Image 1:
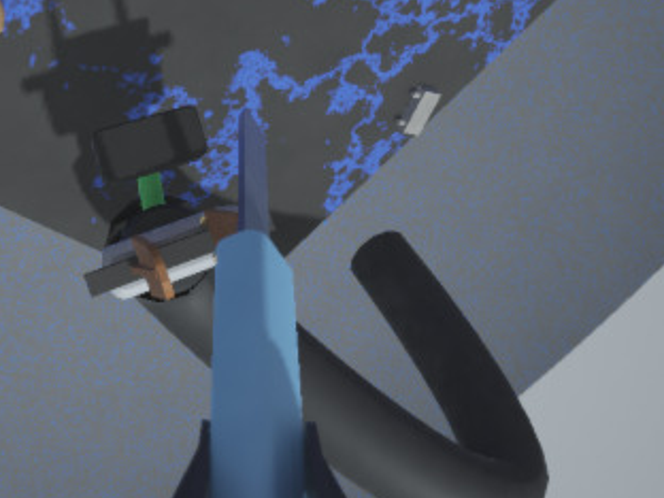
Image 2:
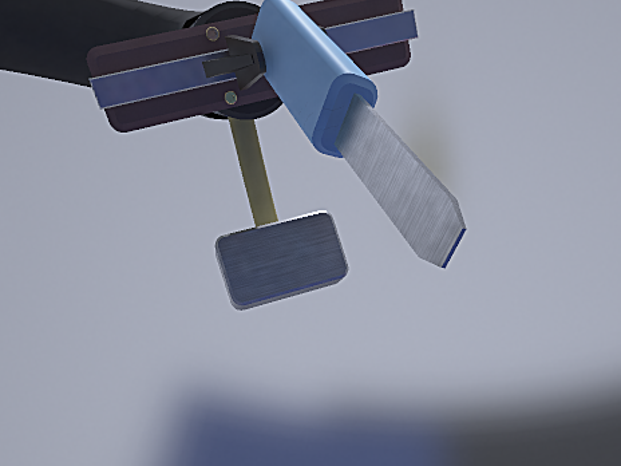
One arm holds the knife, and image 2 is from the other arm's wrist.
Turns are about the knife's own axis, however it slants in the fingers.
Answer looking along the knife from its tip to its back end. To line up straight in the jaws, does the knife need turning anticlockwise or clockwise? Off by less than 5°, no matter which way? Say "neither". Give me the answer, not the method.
anticlockwise
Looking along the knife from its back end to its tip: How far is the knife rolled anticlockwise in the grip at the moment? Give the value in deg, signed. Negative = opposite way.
30
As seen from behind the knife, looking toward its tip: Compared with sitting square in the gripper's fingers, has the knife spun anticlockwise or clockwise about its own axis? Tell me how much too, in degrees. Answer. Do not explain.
anticlockwise, 30°
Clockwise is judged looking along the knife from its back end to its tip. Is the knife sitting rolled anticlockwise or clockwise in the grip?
anticlockwise
